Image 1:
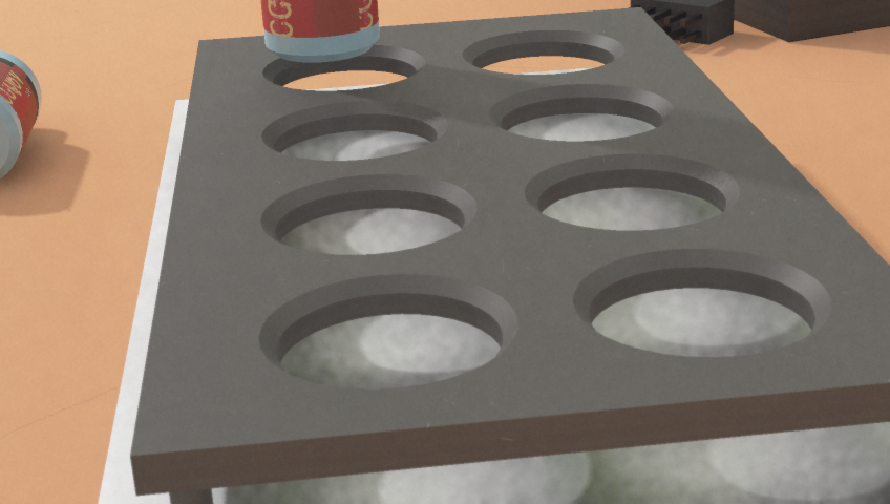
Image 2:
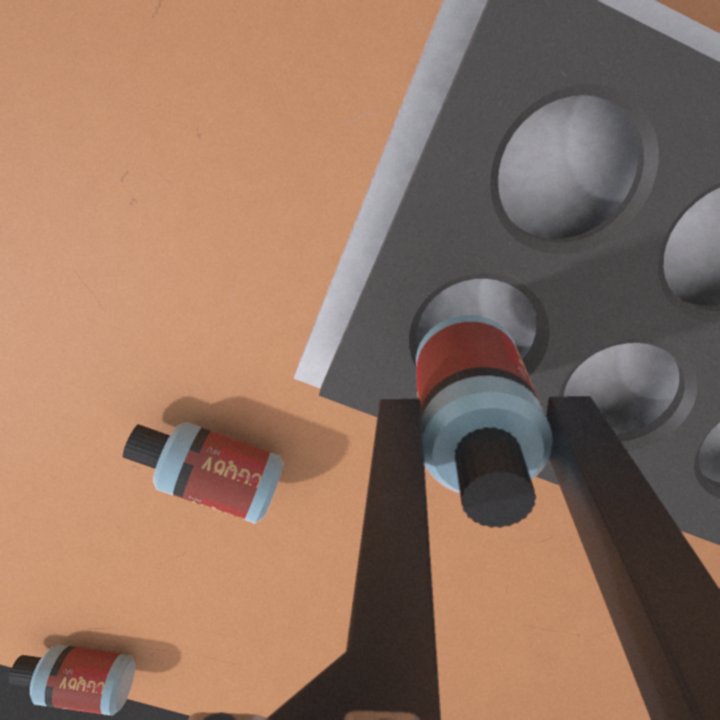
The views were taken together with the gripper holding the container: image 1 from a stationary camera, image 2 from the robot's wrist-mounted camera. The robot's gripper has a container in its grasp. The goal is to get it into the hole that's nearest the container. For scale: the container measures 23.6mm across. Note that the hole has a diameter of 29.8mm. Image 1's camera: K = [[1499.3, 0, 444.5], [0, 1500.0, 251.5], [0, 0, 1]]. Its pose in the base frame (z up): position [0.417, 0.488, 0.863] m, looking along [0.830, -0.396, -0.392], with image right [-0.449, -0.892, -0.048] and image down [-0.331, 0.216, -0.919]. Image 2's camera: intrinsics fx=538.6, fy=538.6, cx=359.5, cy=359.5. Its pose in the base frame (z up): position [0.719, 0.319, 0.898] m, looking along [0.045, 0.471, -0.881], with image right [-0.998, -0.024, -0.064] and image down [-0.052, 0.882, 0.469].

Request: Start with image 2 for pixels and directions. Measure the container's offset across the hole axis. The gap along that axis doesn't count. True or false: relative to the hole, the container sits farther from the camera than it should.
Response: True

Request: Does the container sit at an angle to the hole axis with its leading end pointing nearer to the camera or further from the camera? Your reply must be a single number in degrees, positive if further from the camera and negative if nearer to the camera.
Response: 0

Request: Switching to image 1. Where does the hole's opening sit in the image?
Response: [344, 66]

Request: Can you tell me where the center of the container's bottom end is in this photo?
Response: [323, 49]

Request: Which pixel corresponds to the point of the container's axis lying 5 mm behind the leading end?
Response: [321, 25]

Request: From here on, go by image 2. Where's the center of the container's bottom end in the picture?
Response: [465, 356]

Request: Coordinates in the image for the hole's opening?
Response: [478, 339]

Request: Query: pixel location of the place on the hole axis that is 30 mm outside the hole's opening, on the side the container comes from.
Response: [498, 407]

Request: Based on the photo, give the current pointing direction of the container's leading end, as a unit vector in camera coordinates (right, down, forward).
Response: [0.06, -0.47, 0.88]

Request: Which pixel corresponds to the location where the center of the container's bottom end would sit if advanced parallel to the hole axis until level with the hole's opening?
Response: [463, 350]

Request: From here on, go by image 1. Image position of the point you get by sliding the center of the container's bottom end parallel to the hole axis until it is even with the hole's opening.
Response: [324, 65]
